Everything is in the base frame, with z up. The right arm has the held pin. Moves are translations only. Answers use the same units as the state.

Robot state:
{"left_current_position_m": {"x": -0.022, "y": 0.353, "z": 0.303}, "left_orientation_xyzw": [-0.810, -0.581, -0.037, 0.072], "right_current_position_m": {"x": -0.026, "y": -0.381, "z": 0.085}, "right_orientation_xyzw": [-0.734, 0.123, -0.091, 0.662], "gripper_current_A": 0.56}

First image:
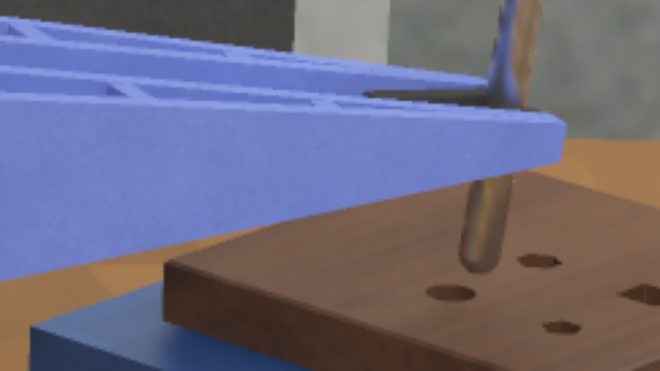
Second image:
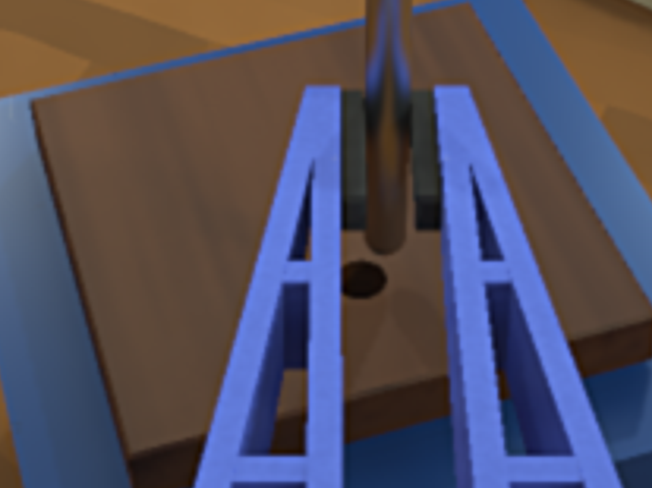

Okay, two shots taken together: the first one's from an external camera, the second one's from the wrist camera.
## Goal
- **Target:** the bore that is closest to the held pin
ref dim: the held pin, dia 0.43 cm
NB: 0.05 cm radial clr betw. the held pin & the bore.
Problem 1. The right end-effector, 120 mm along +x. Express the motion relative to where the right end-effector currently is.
{"x": 0.120, "y": 0.000, "z": 0.000}
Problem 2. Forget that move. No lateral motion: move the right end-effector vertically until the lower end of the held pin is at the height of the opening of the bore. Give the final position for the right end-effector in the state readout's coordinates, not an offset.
{"x": -0.026, "y": -0.381, "z": 0.082}
